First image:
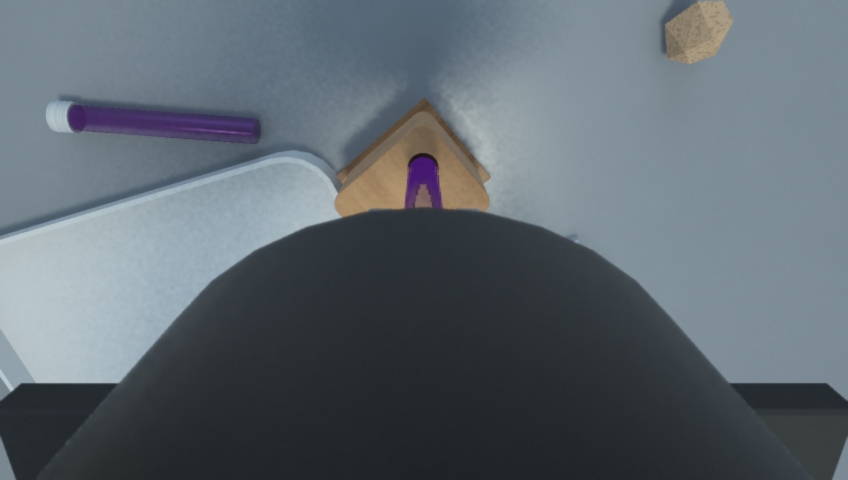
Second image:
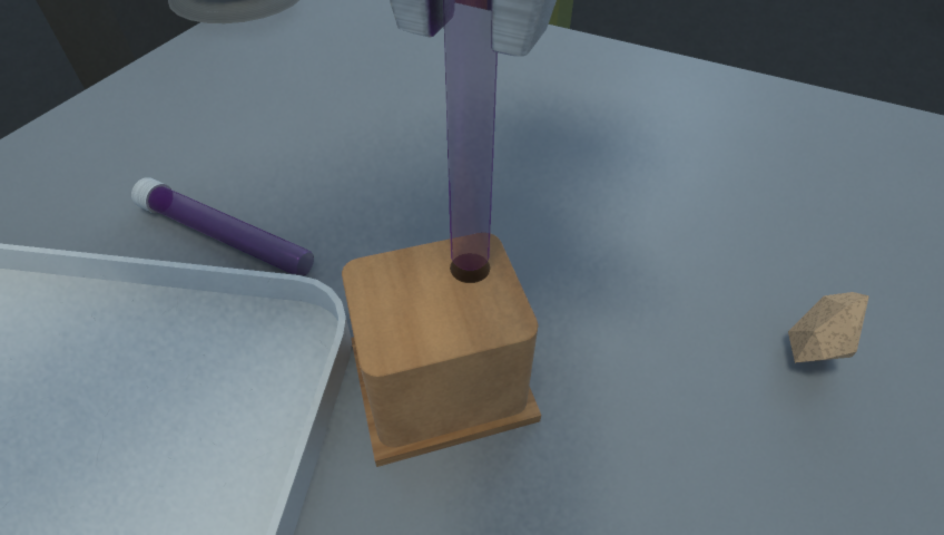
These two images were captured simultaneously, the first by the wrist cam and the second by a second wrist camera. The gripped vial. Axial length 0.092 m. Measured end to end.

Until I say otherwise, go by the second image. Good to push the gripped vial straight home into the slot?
Yes. It's lined up and straight, so slide it straight in.
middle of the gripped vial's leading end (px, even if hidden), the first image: [423, 171]
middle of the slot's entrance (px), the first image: [423, 168]
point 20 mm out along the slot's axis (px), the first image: [423, 181]
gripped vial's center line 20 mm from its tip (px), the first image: [423, 184]
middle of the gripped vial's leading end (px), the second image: [469, 257]
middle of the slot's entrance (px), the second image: [470, 267]
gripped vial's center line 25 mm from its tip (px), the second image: [470, 194]
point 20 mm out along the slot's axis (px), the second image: [470, 221]
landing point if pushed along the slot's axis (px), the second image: [469, 268]
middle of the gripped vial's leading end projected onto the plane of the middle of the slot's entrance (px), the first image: [423, 168]
